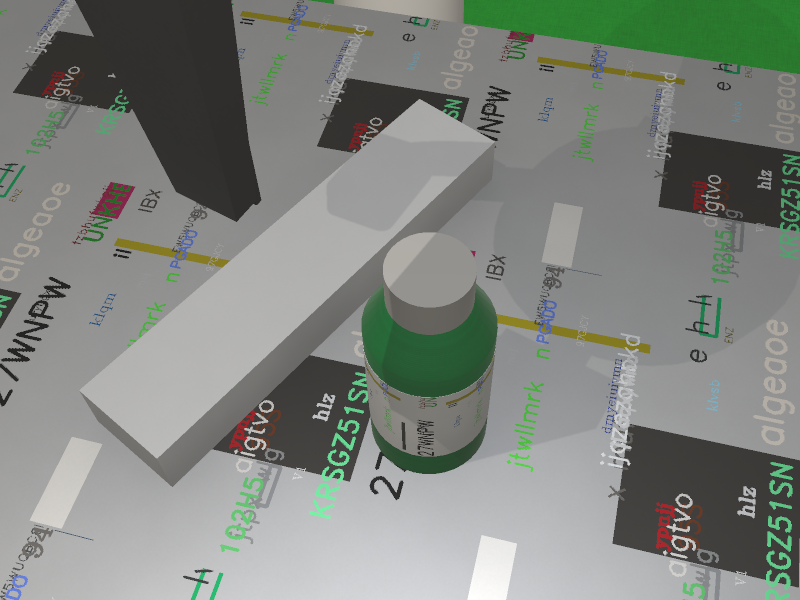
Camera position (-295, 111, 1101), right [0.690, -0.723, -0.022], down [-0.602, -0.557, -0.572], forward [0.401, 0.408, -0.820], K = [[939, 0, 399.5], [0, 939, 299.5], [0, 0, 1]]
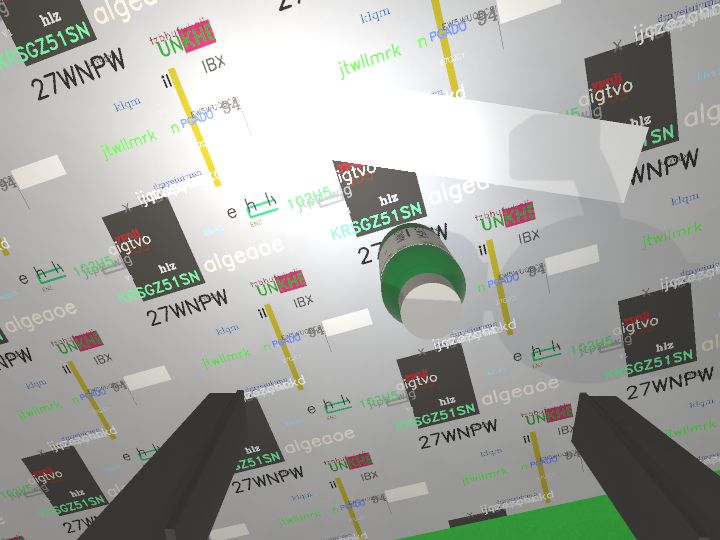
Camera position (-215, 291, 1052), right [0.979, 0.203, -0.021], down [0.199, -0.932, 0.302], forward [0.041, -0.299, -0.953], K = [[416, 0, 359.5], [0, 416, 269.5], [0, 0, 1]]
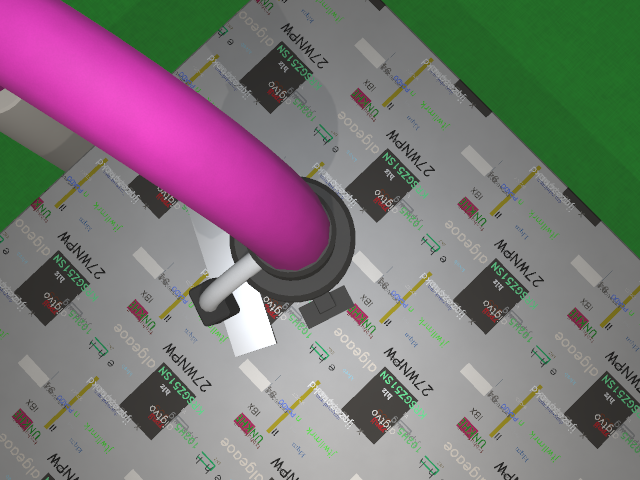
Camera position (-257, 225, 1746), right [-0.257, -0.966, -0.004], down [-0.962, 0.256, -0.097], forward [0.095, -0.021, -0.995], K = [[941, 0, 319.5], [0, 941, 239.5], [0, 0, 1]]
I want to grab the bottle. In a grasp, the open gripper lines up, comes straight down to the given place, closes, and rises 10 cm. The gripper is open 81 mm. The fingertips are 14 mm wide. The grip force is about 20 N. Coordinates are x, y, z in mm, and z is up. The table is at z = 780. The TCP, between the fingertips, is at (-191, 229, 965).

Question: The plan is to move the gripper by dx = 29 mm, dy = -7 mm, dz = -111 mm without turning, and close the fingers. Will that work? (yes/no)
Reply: yes

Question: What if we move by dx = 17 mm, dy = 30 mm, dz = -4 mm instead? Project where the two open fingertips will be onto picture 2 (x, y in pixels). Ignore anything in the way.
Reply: (337, 313) and (683, 314)

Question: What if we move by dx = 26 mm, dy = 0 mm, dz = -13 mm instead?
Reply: (349, 403) and (641, 405)
